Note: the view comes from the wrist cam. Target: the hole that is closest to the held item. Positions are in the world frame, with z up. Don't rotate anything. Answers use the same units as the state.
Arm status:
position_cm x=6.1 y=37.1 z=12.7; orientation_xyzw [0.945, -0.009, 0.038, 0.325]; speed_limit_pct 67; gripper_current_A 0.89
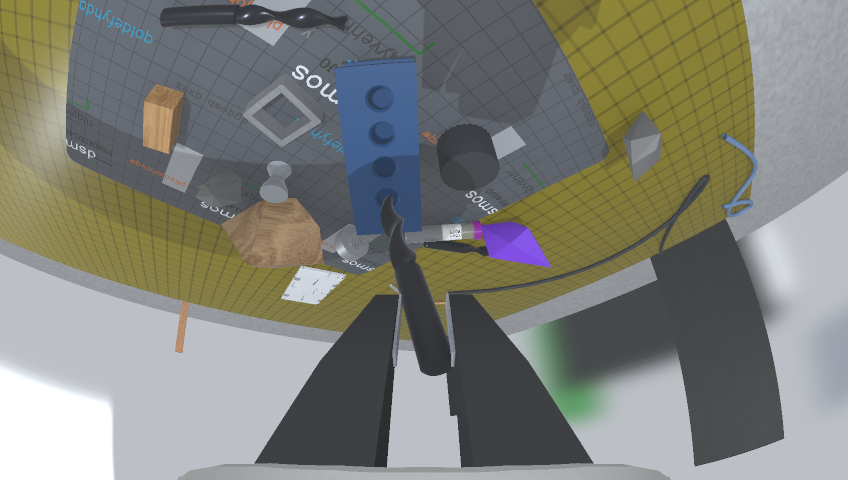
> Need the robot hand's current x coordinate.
6.1 cm
